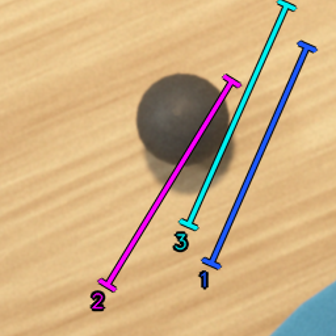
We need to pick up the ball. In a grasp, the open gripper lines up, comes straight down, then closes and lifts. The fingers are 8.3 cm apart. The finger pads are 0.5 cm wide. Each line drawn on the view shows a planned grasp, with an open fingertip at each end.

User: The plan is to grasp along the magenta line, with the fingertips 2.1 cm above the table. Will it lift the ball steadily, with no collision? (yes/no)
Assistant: no
